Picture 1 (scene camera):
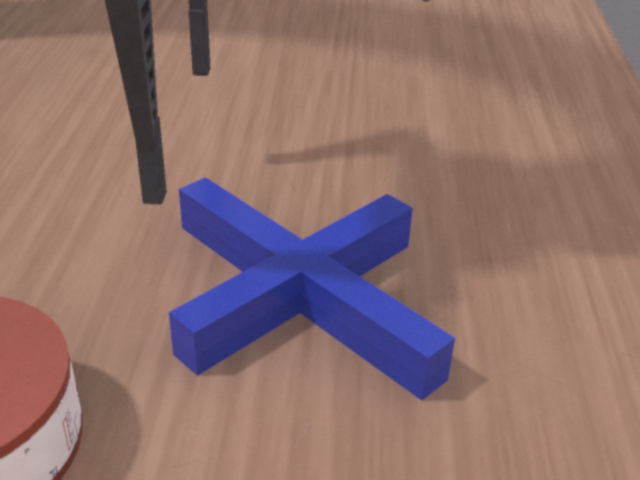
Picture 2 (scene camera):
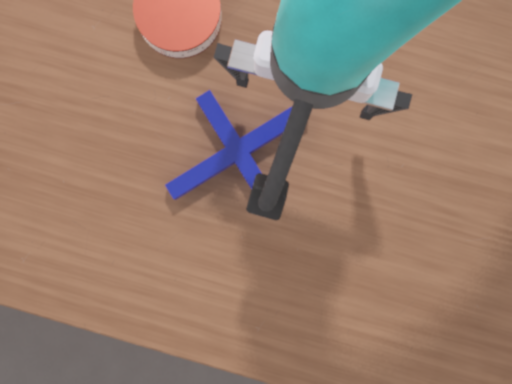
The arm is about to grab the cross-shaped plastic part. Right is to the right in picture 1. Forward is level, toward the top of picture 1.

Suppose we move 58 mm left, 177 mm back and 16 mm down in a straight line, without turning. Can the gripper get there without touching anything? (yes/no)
yes
